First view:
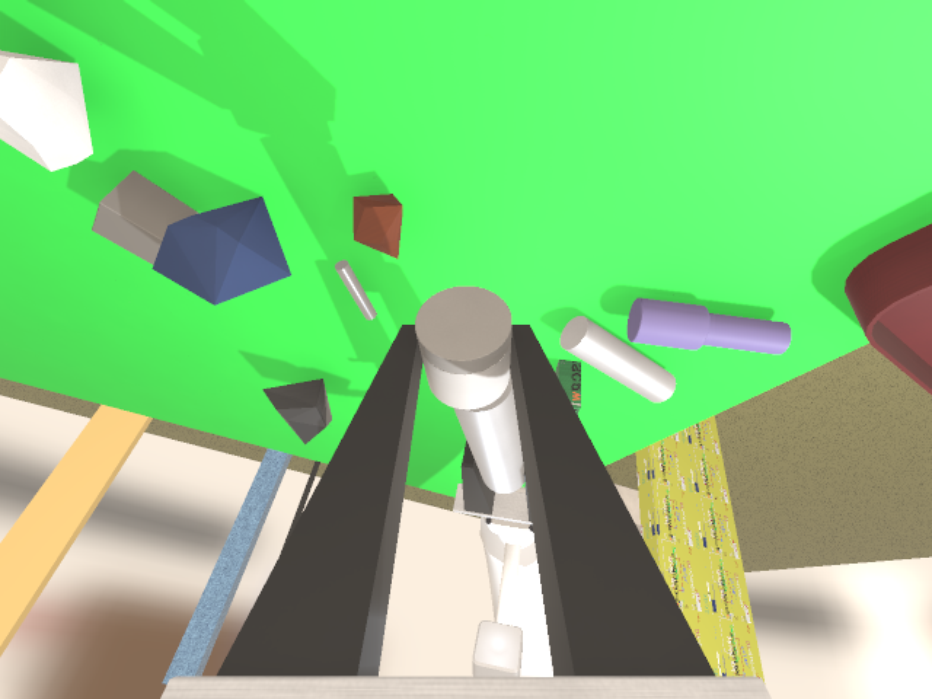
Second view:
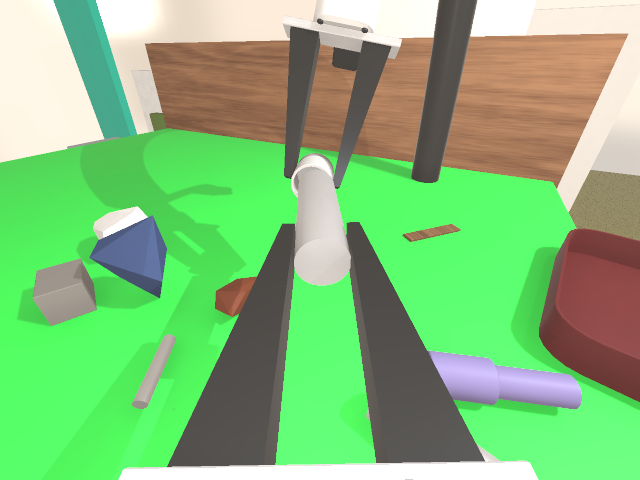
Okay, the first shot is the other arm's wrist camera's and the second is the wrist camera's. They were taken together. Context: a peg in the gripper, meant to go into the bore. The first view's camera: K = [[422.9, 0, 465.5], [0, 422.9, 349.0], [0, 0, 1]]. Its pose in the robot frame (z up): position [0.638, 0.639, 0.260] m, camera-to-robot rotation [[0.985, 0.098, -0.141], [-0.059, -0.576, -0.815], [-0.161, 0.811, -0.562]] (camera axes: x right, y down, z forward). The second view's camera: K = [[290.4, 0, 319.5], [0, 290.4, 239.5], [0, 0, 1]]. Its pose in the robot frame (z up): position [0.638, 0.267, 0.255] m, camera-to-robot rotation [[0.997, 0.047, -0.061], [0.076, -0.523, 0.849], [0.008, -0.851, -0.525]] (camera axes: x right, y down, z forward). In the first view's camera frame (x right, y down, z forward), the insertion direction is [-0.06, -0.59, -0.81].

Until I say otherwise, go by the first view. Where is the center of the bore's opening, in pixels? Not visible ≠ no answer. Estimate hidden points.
[468, 373]
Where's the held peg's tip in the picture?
[479, 381]
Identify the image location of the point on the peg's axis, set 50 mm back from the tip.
[493, 432]
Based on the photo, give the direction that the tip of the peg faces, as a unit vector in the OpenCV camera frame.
[-0.17, -0.59, -0.79]
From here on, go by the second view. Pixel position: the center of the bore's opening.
[311, 184]
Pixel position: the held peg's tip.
[316, 187]
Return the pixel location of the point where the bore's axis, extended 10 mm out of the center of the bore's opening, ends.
[310, 189]
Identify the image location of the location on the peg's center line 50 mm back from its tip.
[318, 215]
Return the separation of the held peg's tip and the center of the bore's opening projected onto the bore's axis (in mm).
5.3 mm
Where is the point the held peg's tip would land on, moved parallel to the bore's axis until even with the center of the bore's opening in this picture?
[316, 184]
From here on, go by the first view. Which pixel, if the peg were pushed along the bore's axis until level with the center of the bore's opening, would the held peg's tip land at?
[478, 375]
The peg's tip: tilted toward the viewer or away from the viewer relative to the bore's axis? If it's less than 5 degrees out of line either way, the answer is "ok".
ok
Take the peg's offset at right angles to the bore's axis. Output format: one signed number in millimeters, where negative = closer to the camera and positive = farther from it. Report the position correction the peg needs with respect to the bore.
1.1
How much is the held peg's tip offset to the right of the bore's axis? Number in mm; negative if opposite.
4.3
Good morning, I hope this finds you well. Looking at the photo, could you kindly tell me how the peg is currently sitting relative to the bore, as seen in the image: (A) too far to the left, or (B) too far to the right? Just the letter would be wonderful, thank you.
B
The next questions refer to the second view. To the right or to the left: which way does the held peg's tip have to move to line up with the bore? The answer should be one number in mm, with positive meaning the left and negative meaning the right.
4.2
